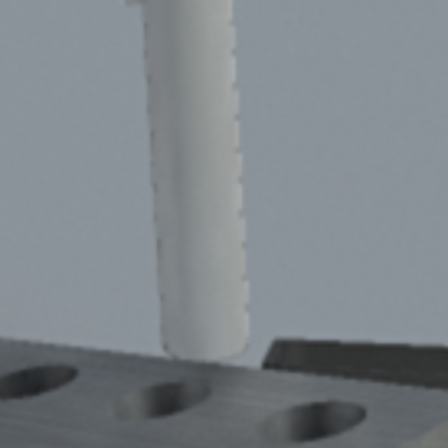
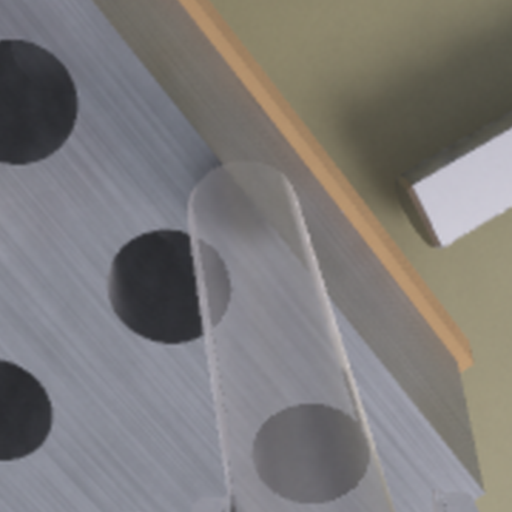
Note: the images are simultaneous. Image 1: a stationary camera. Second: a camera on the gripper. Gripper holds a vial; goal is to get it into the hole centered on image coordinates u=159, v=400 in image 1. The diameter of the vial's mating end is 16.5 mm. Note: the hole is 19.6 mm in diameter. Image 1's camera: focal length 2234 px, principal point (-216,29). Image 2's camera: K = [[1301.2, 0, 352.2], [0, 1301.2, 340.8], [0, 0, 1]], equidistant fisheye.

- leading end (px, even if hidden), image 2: (241,208)
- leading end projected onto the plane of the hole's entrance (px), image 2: (242,200)
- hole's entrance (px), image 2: (168,287)
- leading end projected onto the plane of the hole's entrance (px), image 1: (209,364)
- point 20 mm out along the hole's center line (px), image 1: (135,298)
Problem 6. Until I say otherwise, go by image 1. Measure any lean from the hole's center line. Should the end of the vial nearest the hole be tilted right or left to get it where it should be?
right
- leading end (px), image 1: (205,348)
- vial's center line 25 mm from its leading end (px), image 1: (199,225)
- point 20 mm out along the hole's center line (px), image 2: (154,345)
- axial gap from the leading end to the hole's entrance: 3 mm
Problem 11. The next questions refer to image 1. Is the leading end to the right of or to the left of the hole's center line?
right
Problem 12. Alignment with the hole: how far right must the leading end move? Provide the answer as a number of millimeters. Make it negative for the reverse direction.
-11
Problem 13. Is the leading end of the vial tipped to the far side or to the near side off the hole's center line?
far side
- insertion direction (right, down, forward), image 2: [-0.02, -0.44, 0.90]
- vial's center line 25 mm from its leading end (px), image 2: (260,291)
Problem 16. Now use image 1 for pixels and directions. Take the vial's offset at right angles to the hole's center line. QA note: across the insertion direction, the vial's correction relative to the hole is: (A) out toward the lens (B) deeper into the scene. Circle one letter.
A
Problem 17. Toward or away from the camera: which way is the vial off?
Away from the camera
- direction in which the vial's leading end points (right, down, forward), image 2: [-0.17, -0.53, 0.83]
